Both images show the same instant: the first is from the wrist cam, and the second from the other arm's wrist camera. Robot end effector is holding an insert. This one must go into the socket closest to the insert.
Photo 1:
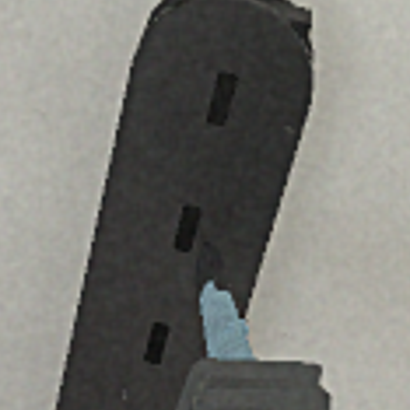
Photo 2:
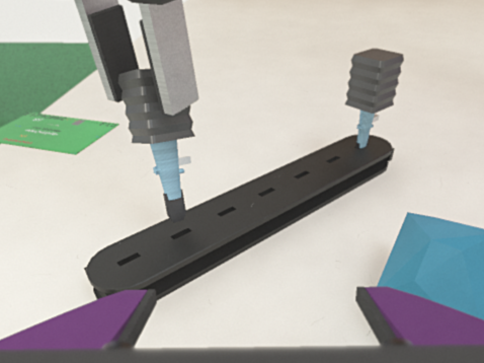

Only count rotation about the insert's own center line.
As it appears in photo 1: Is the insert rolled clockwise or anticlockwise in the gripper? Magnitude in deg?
17° clockwise

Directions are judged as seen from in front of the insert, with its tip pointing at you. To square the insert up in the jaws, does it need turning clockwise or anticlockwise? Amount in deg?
17° clockwise

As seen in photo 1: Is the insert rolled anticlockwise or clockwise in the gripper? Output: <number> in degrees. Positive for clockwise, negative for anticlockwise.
17
